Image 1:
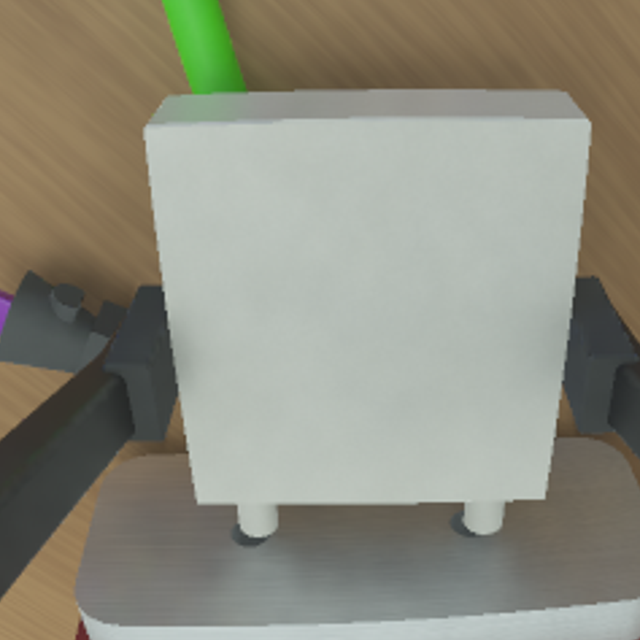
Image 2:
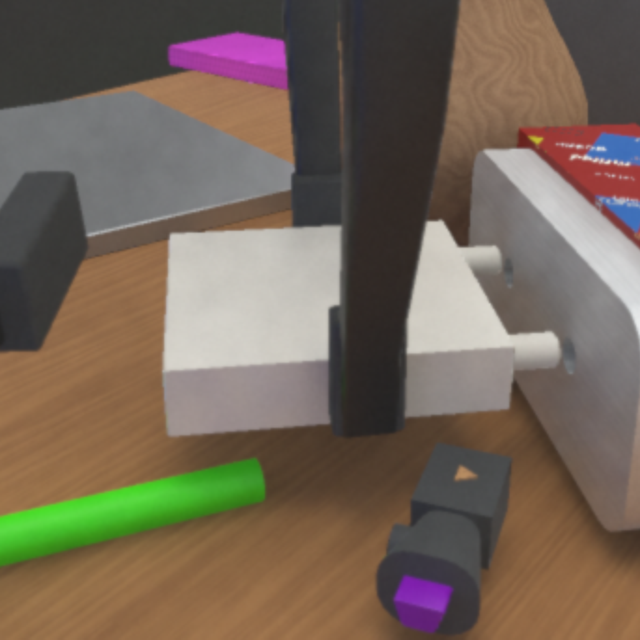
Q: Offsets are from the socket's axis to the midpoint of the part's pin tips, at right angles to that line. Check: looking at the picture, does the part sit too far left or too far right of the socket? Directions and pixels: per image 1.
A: Too far right

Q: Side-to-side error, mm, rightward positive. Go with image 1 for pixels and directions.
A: 2.0 mm

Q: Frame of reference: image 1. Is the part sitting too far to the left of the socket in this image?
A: No

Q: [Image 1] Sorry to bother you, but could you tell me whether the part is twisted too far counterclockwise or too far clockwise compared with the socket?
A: Clockwise

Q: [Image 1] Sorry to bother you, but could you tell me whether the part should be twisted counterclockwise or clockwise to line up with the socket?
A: Counterclockwise

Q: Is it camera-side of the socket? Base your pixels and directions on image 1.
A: Yes.

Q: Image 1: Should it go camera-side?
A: No.
